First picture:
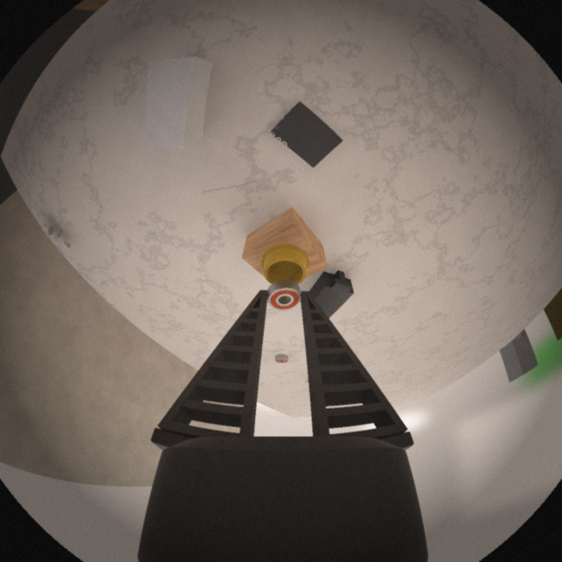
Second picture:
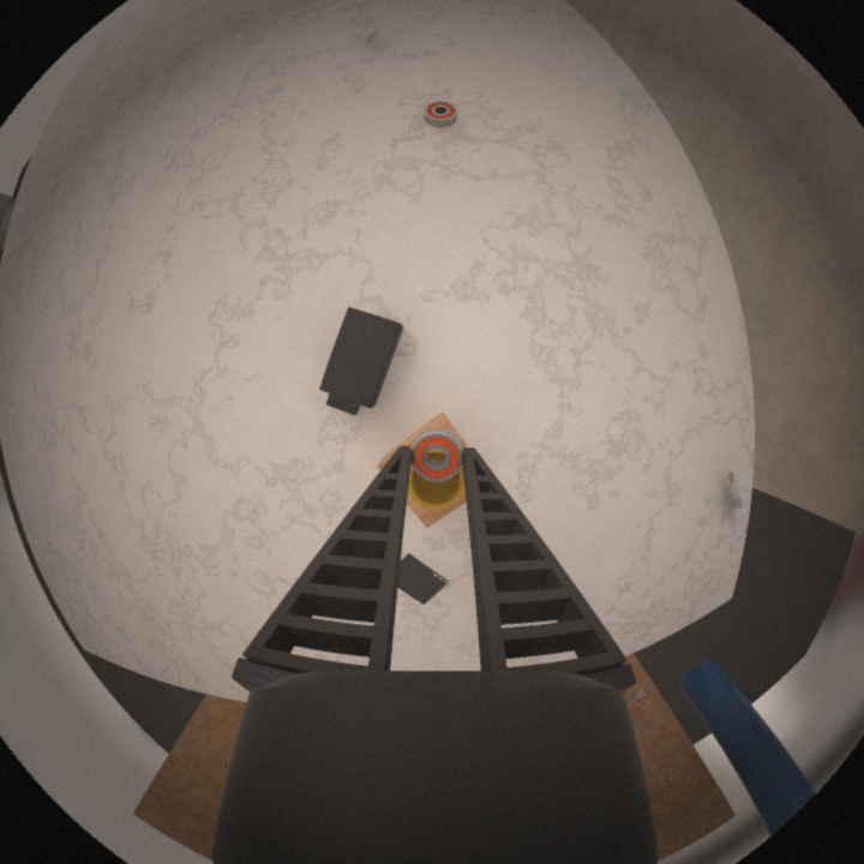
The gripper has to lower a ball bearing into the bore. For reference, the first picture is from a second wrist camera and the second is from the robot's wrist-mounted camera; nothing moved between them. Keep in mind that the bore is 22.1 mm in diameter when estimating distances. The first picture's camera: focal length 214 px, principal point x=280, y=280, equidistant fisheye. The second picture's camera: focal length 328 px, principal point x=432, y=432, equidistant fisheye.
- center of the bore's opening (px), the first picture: x=285, y=273
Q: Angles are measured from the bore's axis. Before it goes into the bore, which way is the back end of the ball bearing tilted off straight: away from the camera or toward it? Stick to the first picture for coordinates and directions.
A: The back end is tilted 6° toward the camera.
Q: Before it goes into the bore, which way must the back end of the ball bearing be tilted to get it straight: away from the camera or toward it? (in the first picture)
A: The back end must be tilted 6° away from the camera.
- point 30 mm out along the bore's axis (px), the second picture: x=436, y=506
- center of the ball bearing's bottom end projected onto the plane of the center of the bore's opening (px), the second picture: x=437, y=450
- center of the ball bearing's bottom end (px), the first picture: x=283, y=291
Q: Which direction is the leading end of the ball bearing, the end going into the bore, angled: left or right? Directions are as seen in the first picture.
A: left
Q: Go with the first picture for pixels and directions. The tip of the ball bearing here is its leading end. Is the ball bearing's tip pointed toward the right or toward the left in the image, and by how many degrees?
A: Toward the left, 6°
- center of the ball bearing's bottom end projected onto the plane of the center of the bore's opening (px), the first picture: x=283, y=288
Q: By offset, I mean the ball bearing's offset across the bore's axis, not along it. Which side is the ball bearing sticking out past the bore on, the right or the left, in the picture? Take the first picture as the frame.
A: left
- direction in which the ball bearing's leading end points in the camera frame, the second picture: [0.10, -0.25, 0.96]
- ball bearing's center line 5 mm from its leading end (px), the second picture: x=436, y=455
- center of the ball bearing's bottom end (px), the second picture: x=437, y=452
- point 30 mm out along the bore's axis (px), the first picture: x=284, y=315
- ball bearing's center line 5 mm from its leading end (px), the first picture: x=284, y=297
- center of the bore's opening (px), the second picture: x=435, y=481
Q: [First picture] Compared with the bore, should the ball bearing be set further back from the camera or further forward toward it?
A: Further forward
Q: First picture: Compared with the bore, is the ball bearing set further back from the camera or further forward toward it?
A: Further back
